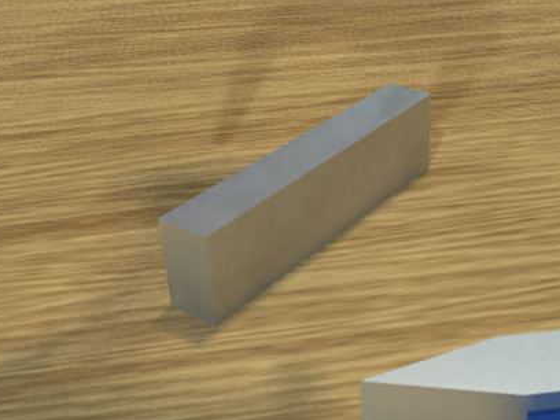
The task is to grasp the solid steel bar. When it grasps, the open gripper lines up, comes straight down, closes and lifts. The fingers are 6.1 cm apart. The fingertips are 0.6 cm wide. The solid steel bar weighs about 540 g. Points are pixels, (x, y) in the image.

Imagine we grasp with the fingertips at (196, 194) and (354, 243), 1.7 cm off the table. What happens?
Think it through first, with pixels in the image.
Way in: clear.
The fingers overlap it by 1.4 cm from their tips.
Width at the pads: 1.8 cm
Once gripped, the pads press on it head-on.
Weight: about 540 g
Center of mass: (314, 189), 2.5 cm horizontally from the middle of where it's gripped
The pads can hold that.
Answer: It's held firmly, and lifts cleanly.
